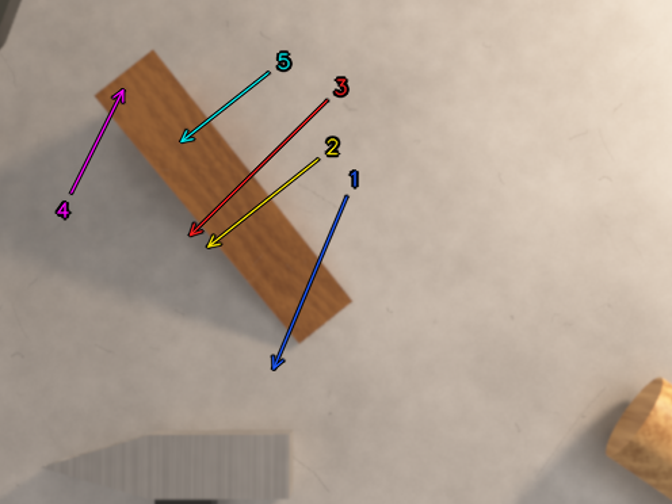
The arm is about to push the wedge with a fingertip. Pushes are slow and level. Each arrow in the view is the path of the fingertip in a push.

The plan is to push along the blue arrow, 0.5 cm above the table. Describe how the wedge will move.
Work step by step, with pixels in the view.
The push goes from [346, 196] to [273, 368].
In the view, it goes mostly down.
The center of mass is at [205, 172]. Projected to the push's height, it's at [209, 176].
The push's line passes right of the center of mass.
Pushing down, right of the center of mass, turns it clockwise.
Answer: It slides, and turns clockwise by about 30° (seen from above).
